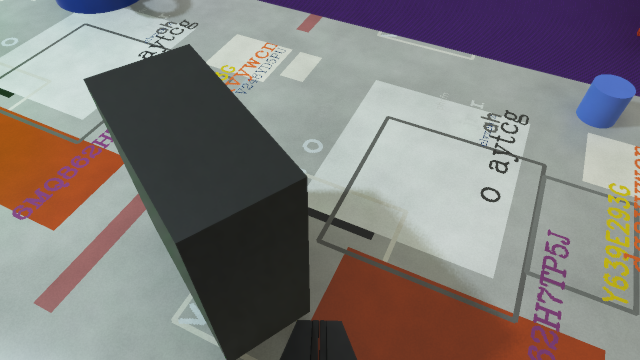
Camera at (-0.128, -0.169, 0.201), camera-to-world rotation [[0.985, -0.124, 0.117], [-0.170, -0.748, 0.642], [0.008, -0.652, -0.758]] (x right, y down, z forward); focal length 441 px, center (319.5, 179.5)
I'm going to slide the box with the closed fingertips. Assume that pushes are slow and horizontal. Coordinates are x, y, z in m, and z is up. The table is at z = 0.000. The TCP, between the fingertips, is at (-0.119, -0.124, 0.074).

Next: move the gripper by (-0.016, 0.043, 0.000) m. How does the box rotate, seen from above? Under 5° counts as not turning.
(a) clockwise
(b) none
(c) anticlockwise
b

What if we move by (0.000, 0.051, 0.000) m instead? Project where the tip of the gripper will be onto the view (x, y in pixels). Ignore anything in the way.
(294, 205)
